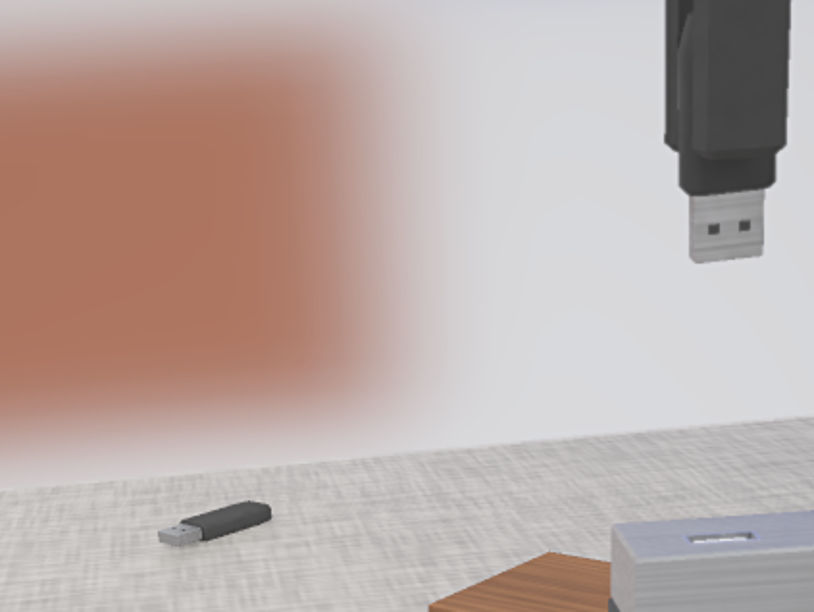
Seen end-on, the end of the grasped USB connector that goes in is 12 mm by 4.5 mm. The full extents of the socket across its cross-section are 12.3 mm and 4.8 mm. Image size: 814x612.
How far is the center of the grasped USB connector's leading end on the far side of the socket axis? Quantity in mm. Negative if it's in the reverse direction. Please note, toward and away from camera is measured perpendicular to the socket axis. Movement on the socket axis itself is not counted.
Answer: 0.8

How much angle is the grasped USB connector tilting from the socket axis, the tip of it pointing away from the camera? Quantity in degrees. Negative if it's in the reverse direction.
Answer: 8.9

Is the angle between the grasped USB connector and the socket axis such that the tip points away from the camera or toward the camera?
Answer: Away

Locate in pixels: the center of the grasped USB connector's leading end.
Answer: [725, 257]

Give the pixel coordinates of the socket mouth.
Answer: [721, 537]

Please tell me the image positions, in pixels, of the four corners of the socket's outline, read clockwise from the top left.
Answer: [685, 536], [751, 531], [758, 538], [691, 543]

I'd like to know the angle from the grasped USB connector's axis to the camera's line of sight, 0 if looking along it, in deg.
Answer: 74.4°

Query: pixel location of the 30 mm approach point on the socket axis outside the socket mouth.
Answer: [724, 375]

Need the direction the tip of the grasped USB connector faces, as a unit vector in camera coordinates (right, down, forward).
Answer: [0.11, 0.87, 0.49]

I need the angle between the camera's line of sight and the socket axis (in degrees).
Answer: 73.8°

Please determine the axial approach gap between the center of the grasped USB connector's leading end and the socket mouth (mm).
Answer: 50.6 mm

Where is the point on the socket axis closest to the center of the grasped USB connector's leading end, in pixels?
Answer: [727, 257]

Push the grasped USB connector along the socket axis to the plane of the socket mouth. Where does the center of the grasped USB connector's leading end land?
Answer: [720, 536]
